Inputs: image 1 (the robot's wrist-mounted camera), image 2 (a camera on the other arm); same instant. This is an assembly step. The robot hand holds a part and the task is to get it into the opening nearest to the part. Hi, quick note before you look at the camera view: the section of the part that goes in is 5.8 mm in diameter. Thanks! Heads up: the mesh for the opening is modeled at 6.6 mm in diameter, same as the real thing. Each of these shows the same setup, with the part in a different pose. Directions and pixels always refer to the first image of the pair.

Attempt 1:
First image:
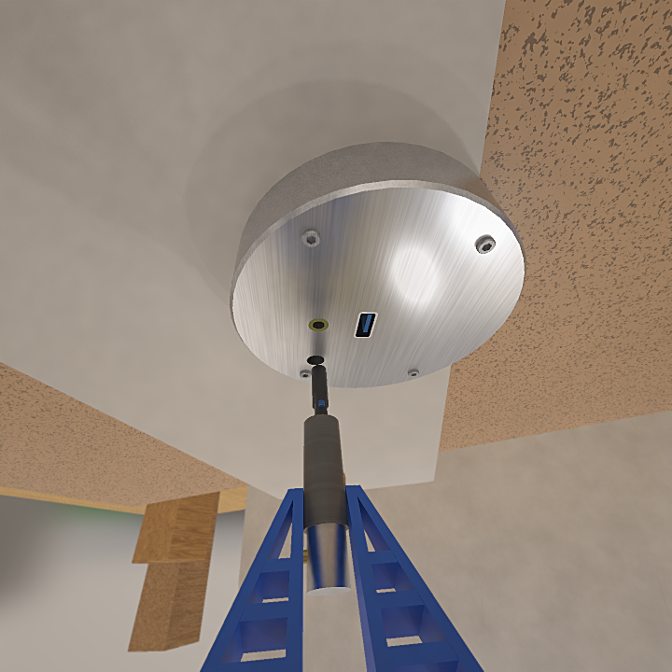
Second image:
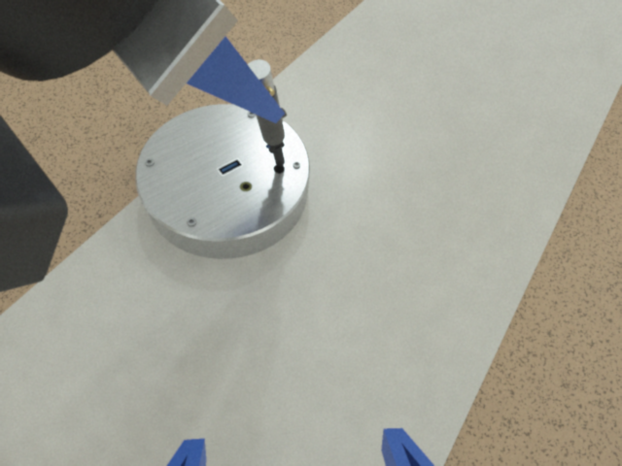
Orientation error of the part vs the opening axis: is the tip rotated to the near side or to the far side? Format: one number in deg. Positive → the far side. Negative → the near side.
10
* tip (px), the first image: [318, 369]
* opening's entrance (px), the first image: [315, 360]
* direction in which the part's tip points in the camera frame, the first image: [-0.07, -0.68, 0.73]

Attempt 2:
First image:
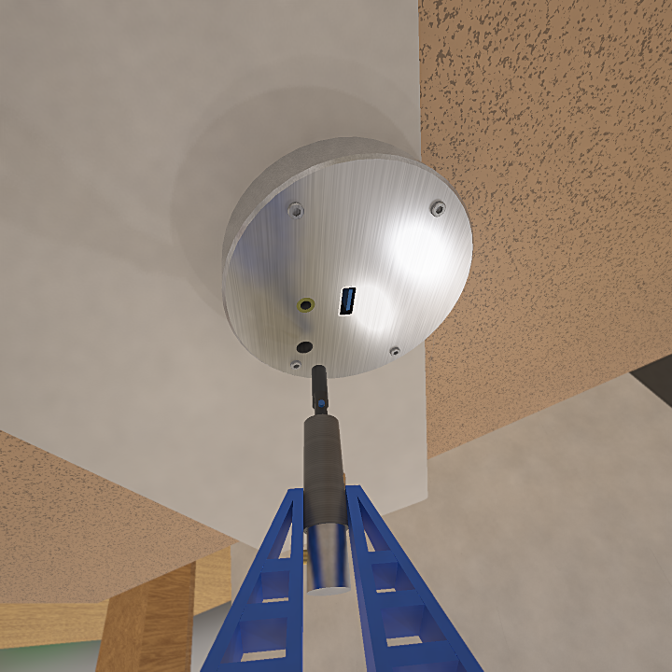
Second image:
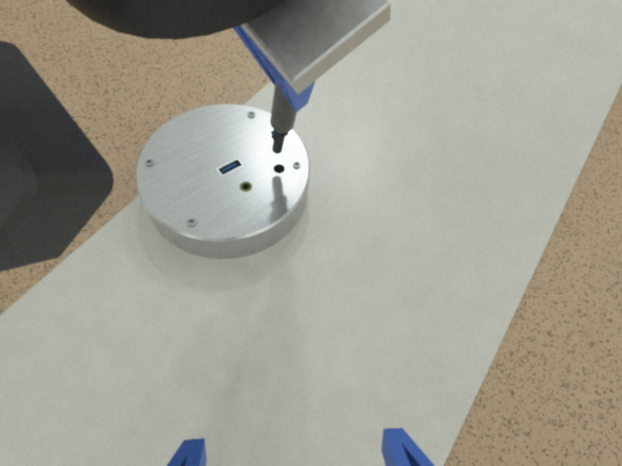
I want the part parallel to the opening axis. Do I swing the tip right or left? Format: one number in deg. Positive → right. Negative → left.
-10
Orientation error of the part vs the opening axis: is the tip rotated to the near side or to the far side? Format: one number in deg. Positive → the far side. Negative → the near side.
2
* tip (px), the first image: [318, 369]
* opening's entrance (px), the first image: [304, 347]
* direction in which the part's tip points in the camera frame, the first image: [-0.07, -0.68, 0.73]
